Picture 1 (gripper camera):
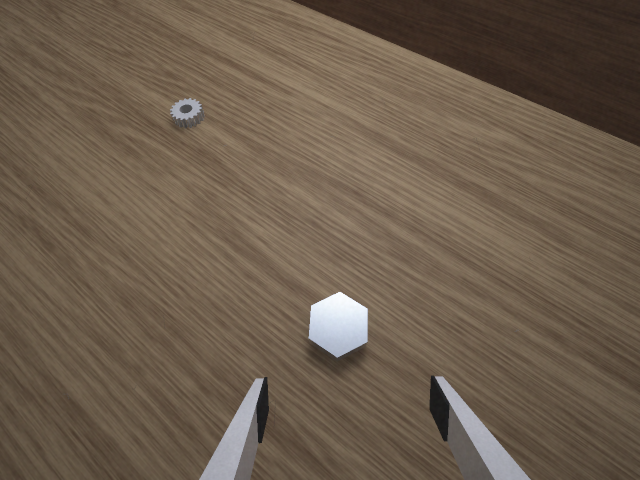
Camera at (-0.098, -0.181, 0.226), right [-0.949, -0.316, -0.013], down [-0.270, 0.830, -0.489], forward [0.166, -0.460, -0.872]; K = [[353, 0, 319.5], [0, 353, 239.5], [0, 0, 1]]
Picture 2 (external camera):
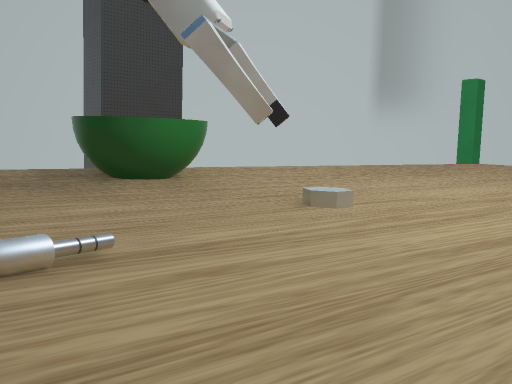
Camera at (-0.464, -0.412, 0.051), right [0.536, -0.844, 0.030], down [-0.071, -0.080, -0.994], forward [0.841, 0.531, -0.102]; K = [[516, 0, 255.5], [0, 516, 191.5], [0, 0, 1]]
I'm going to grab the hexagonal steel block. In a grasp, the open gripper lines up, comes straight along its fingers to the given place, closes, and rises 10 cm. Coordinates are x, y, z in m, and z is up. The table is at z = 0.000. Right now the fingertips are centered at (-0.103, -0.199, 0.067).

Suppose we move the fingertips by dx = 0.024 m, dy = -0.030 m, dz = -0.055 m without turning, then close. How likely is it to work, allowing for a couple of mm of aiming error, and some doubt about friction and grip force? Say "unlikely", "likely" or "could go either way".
could go either way

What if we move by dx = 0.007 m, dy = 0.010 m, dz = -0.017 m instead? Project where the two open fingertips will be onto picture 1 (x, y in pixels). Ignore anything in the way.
(251, 417) and (400, 415)
